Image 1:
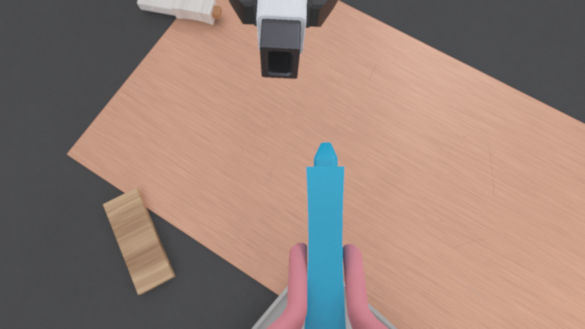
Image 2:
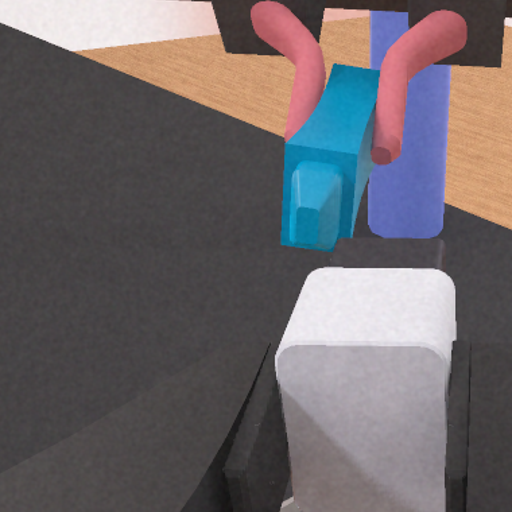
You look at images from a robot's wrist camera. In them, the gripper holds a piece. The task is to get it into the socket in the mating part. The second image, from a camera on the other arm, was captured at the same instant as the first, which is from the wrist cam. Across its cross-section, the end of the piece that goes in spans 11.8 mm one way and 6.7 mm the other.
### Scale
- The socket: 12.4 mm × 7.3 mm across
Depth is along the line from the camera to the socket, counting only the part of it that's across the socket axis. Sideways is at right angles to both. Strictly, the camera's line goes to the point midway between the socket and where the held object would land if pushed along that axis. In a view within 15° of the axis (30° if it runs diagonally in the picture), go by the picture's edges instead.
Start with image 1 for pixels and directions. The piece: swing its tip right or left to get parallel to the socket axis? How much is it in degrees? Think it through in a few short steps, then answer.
Tip at (326, 145)
30 mm back along its center line: (326, 249)
If it were straight, that would be at (325, 249)
The difference has a component of 0.6 px right
At about 3.71 px/mm, that's 0.6 / 3.71 = 0.2 mm
Its back end leans asin(0.2 / 30) = 0° that way
Answer: 0°
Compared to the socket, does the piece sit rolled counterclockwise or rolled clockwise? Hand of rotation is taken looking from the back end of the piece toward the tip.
Counterclockwise
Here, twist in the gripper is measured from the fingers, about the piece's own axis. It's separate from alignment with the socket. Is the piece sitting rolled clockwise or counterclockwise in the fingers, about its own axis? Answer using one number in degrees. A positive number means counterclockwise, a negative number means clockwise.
6
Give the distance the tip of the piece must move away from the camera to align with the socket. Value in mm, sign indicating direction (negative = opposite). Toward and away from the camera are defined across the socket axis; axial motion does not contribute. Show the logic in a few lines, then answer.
Image 1: tip at (326, 145), socket at (279, 64)
Image 2: tip at (307, 225), socket at (394, 307)
Let g be the gap along the axis, d the offset away from image 1's camera, and s the offset to the right in image 1
s ≈ 14.6 mm
In image 1 it looks 22.4 mm out along the axis: 0.85 g + 0.53 d - 0.04 s = 22.4
In image 2 it looks 8.4 mm out along the axis: 0.5 g - 0.85 d - 0.15 s = 8.4
Solving: g = 25.5 mm, d = 2.5 mm
Answer: -2.5
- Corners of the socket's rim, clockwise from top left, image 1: (267, 51), (292, 53), (290, 75), (268, 74)
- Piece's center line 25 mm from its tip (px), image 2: (335, 162)
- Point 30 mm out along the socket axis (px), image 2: (416, 202)
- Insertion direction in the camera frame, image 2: [-0.04, 0.53, -0.85]
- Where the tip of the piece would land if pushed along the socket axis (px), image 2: (265, 318)
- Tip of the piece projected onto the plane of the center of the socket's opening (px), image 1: (326, 69)
